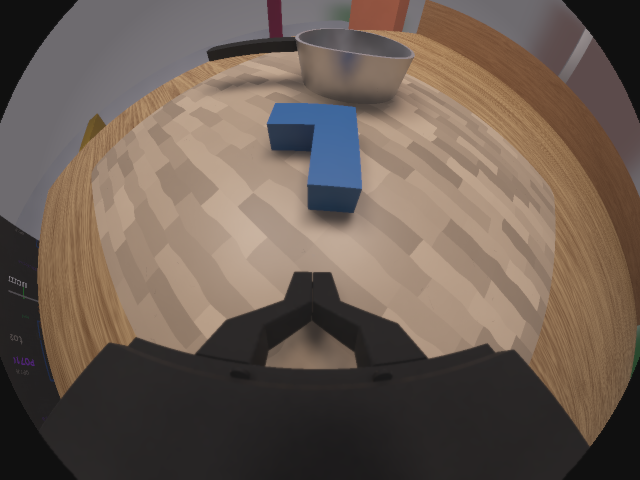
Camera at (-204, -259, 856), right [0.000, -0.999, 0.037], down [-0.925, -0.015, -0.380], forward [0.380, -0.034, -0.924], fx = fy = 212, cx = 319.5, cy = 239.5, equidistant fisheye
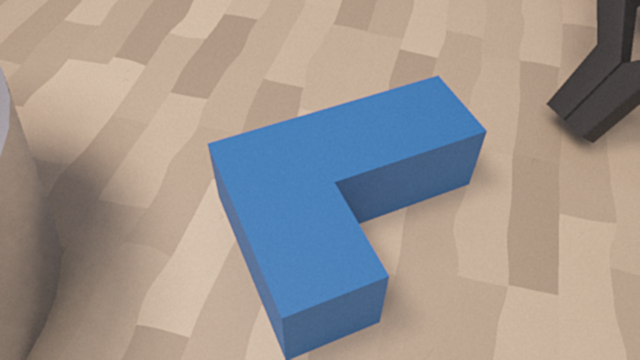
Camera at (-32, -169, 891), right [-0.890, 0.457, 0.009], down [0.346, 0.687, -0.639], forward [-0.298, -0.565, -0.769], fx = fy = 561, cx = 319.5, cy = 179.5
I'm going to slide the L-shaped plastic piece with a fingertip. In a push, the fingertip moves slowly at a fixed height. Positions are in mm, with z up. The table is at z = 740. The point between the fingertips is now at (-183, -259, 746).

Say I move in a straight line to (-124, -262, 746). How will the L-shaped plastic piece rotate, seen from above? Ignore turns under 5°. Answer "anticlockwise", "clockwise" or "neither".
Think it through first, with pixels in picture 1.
The push goes from (312, 281) to (319, 189).
In picture 1, it goes mostly up.
The center of mass is at (321, 143). Projected to the push's height, it's at (321, 150).
The push's line passes through the center of mass.
Pushing up, through the center of mass, slides it with almost no turn.
Answer: neither
